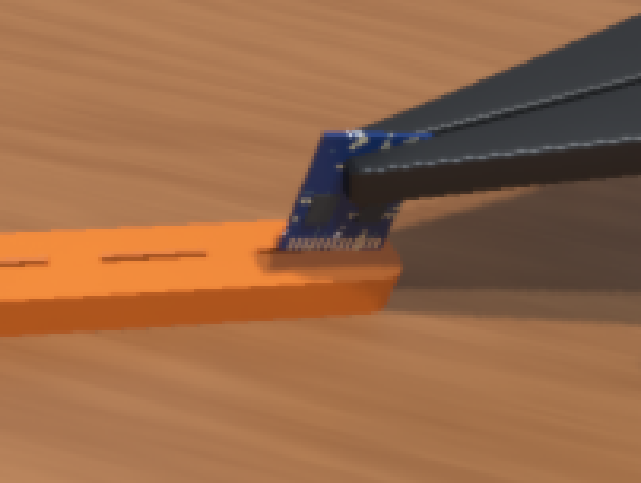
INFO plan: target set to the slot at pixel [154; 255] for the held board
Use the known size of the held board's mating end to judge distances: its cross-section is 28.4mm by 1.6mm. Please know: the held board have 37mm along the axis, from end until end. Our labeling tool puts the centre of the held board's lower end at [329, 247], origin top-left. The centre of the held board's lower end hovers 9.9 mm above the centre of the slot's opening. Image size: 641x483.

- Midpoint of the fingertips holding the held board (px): [341, 173]
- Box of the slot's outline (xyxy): [100, 249, 207, 260]
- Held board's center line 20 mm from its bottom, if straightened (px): [351, 187]
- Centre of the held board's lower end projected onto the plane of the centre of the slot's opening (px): [319, 275]

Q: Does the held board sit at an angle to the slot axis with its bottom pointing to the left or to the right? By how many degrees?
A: 3° left

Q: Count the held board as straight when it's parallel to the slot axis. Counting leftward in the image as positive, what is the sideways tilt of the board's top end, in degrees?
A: -3°
